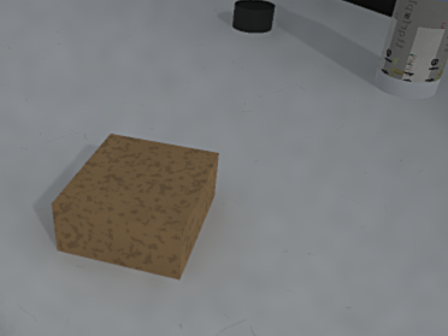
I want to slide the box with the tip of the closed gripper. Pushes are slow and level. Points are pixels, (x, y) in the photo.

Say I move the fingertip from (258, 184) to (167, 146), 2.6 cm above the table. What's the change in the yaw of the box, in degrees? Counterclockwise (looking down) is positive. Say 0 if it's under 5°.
37
